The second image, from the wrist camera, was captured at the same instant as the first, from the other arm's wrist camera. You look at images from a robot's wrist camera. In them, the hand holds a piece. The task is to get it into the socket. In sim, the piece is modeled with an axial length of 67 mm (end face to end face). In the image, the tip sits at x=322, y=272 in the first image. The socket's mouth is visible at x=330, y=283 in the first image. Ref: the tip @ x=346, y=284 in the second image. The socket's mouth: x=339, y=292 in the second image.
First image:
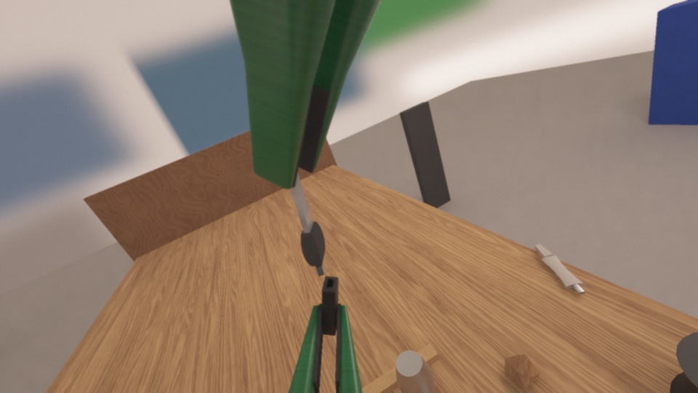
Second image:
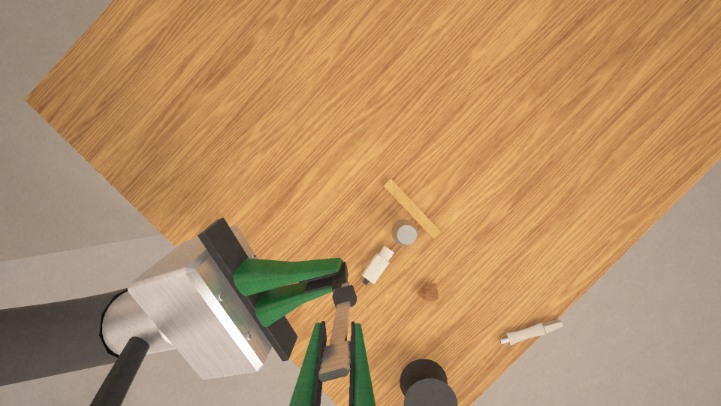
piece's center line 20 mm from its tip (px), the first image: x=309, y=231
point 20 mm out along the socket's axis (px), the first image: x=329, y=241
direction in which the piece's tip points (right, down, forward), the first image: [0.19, 0.87, 0.45]
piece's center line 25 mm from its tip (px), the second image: x=343, y=308
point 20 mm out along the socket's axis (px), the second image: x=339, y=317
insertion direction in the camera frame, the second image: [-0.04, -0.37, 0.93]
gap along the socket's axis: 0 mm
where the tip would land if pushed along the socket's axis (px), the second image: x=346, y=284
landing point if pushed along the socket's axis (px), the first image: x=322, y=272

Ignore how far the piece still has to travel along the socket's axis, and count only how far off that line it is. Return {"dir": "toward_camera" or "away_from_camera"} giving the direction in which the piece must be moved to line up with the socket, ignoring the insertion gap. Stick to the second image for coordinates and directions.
{"dir": "away_from_camera"}

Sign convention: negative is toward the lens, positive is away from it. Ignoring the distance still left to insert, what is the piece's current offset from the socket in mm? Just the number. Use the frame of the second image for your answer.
-5

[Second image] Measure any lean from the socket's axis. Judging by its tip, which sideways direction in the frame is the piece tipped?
Right

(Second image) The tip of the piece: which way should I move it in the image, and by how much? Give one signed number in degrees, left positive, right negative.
4.1°

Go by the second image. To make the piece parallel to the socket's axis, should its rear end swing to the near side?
no

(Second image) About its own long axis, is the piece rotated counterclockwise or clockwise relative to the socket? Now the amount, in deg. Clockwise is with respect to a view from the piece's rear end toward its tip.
counterclockwise, 2.5°

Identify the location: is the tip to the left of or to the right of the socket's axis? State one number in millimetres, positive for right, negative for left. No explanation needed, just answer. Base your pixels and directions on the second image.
+4

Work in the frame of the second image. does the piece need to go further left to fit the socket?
yes

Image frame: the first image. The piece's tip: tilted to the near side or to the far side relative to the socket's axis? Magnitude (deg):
near side, 1.9°
